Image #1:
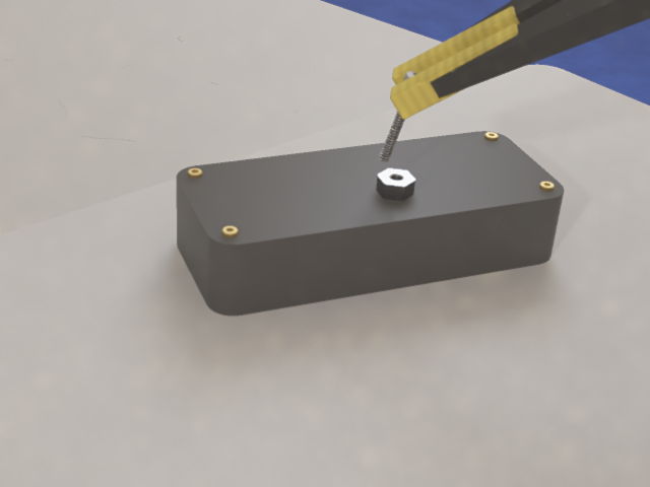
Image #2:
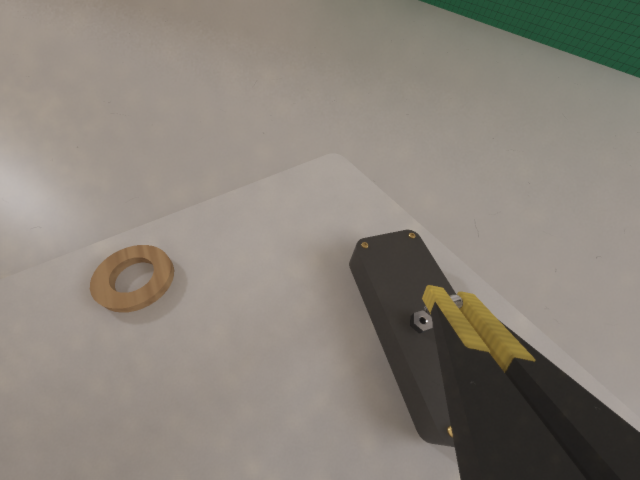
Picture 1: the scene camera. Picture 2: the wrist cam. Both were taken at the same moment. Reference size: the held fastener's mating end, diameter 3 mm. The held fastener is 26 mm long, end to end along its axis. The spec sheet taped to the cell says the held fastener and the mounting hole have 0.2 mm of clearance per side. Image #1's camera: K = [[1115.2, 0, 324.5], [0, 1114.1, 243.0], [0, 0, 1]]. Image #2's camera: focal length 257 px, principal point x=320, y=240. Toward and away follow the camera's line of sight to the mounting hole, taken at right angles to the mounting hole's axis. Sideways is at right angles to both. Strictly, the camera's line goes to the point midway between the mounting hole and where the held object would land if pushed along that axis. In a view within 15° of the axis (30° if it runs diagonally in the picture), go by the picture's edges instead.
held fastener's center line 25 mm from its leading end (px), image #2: x=455, y=301
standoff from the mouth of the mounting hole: 5 mm
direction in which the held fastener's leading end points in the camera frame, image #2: [-0.05, 0.36, 0.93]
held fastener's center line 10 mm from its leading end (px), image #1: x=395, y=128
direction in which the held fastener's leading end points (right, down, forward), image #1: [-0.30, 0.80, 0.52]
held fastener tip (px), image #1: x=383, y=160
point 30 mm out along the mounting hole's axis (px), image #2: x=456, y=295
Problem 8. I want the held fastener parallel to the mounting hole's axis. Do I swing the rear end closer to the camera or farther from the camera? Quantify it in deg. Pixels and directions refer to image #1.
0°
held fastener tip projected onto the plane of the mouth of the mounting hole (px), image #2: x=422, y=312
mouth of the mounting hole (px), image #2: x=423, y=320
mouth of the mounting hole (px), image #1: x=396, y=177
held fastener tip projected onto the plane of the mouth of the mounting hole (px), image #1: x=381, y=175
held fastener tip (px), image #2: x=427, y=309
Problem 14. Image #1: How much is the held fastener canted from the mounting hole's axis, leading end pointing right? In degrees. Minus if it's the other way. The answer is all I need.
-14
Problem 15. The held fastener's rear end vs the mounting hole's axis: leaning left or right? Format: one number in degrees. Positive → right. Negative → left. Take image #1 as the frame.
14
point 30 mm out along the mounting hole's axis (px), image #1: x=407, y=74
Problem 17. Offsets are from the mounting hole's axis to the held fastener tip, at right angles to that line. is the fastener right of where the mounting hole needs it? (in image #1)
no
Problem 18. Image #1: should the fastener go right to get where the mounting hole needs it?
yes
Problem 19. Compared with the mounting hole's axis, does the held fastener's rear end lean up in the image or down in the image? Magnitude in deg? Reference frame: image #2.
down, 10°
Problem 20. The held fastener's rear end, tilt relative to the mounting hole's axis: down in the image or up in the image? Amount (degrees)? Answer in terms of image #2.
down, 10°
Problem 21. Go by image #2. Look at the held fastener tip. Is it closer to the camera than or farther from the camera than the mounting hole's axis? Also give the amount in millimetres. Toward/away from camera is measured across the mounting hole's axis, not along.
farther, 3 mm
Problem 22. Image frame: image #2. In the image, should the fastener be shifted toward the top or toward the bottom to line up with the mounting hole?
Toward the bottom
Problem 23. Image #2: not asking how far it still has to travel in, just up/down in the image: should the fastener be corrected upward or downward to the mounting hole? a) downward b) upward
a
